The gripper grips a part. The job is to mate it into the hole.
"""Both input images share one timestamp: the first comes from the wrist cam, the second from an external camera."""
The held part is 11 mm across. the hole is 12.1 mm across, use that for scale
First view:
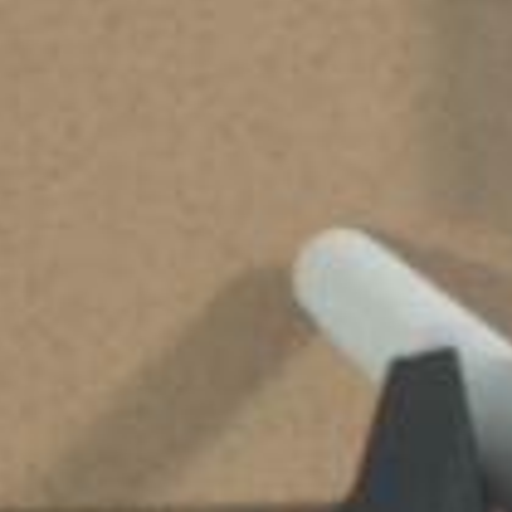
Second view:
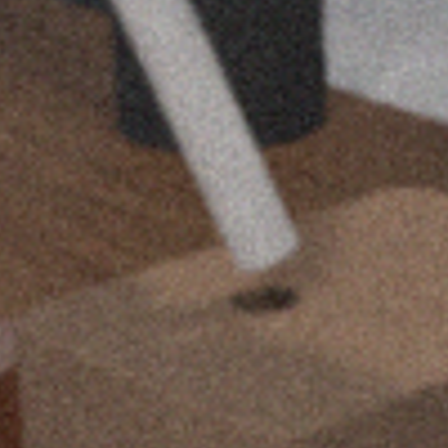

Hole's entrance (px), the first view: [344, 280]
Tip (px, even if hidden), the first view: [338, 275]
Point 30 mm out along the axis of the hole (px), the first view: [325, 294]
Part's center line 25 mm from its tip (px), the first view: [403, 332]
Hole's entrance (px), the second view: [265, 300]
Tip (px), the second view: [268, 257]
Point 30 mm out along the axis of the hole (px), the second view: [261, 129]
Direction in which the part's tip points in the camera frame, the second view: [0.44, 0.80, 0.42]
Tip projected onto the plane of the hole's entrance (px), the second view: [269, 301]
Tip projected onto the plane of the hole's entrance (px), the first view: [342, 272]

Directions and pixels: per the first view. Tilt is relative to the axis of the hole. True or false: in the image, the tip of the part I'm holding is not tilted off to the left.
False

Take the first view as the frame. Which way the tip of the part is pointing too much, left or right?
It points too much to the left.

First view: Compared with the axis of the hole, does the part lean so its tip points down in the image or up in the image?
Up

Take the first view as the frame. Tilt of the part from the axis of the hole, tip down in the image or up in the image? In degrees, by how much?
11° up
